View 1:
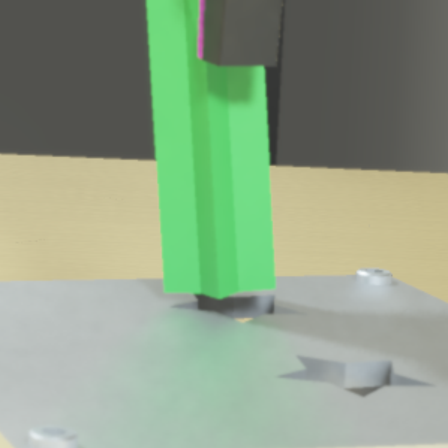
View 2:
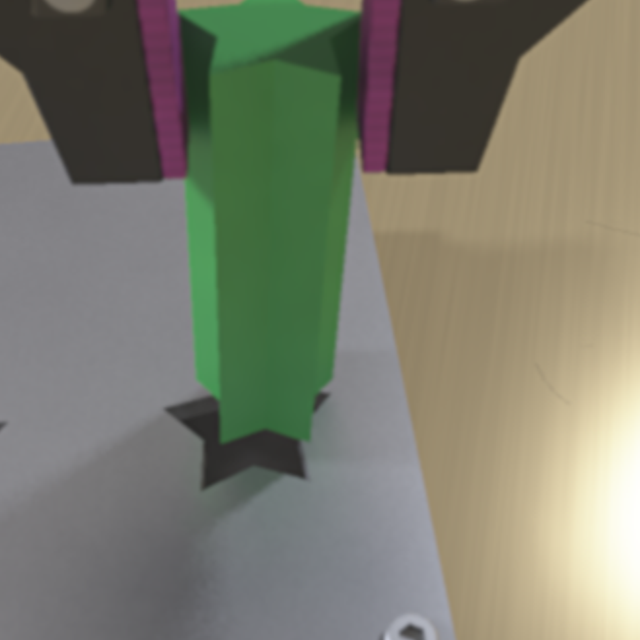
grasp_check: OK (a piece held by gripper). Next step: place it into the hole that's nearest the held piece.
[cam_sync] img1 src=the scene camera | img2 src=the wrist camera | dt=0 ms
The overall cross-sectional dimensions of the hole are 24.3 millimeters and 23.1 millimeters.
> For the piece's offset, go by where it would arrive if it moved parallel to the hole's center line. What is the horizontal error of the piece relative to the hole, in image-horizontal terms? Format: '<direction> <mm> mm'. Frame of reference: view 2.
right 2 mm
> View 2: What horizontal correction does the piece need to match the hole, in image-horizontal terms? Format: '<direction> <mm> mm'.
left 2 mm
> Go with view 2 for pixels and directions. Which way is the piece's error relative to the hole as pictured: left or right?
Right
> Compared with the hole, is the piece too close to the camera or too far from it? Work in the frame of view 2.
Too far
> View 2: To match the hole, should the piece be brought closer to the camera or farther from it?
Closer
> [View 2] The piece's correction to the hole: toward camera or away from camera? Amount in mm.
Toward camera, 2 mm.
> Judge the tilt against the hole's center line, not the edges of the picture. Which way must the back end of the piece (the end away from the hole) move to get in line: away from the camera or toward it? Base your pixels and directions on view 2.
Toward it
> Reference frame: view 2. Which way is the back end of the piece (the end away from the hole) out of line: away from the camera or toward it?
Away from the camera
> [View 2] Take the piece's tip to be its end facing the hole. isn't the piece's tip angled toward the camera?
yes
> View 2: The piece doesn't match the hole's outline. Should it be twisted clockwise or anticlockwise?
anticlockwise
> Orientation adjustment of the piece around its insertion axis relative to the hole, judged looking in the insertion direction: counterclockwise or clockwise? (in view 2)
counterclockwise
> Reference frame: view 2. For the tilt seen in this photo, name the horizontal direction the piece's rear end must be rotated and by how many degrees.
Left, 3°
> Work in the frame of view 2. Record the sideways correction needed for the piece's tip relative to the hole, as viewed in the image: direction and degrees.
Right, 3°
